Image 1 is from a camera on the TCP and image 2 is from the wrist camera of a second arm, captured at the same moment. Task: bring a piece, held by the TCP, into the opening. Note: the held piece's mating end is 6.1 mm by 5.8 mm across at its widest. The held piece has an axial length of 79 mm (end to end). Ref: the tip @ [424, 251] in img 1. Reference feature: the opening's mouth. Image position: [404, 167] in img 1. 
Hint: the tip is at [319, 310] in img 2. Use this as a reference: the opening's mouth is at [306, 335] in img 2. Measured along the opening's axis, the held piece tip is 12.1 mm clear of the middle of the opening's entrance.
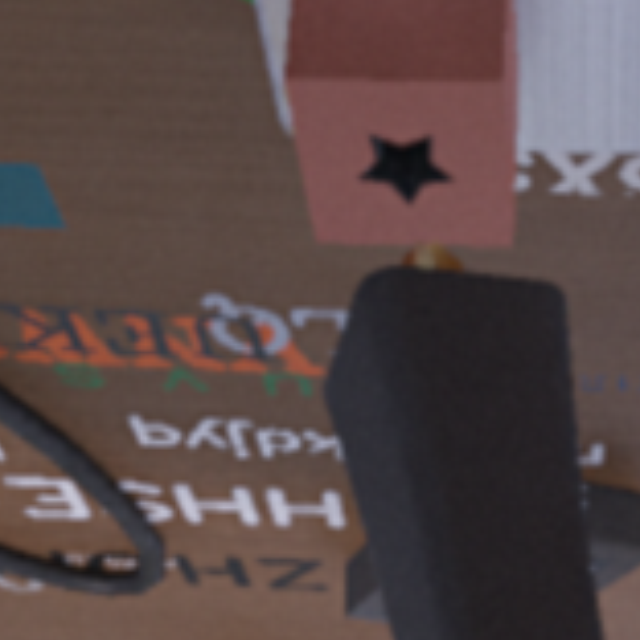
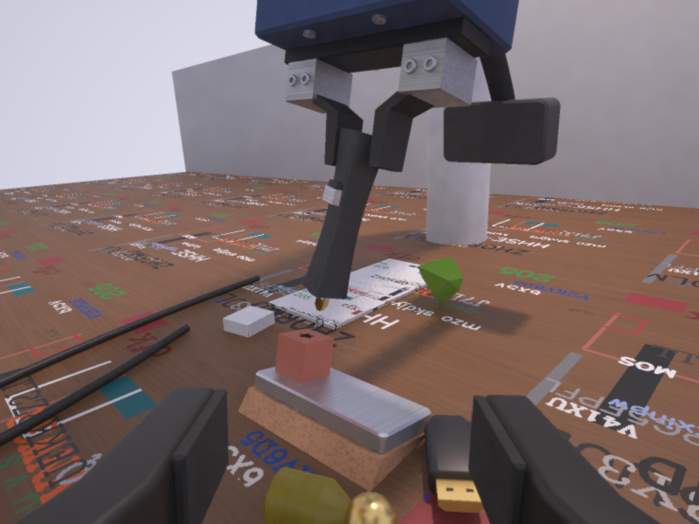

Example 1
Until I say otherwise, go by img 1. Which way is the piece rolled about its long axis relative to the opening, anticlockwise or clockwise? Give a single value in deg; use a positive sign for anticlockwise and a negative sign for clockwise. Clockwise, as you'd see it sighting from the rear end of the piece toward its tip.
-21

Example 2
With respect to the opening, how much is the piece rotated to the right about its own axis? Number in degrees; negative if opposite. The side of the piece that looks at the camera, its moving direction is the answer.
21

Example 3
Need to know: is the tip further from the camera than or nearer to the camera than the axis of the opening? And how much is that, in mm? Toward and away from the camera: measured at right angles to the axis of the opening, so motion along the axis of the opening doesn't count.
nearer, 4.3 mm

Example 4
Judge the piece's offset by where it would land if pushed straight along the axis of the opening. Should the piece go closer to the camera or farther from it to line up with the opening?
Farther

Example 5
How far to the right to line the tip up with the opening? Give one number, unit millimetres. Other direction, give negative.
-2.0

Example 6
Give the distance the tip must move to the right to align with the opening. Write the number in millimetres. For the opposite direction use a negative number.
-2.0
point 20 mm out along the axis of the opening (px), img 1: [391, 367]
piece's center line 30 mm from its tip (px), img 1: [486, 578]
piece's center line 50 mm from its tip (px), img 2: [347, 203]
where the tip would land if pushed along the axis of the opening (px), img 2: [316, 336]
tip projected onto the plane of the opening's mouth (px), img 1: [431, 131]

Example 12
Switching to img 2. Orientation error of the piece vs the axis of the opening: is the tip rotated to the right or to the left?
left

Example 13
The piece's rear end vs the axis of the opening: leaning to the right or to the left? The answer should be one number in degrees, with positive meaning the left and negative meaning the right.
-8
